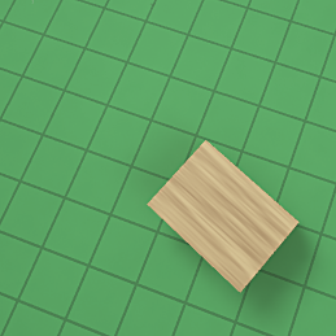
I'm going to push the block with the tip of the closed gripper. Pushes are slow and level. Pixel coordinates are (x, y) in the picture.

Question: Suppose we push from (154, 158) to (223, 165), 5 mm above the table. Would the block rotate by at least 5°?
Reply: Yes.
